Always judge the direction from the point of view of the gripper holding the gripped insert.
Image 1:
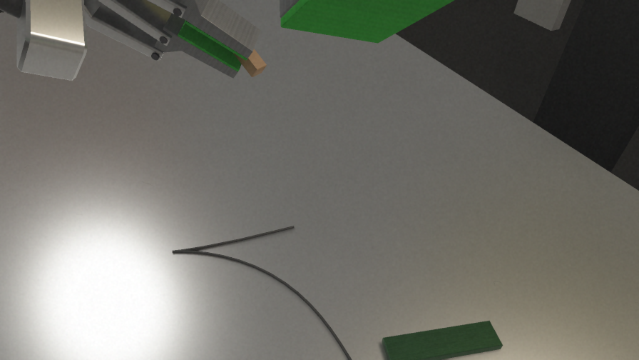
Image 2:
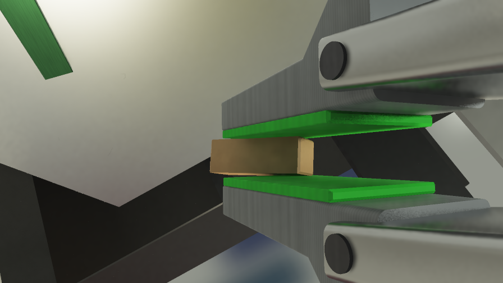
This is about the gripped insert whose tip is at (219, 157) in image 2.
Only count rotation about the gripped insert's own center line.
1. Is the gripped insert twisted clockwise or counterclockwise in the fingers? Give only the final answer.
Clockwise
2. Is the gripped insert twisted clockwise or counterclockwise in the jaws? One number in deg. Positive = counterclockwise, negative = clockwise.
-7
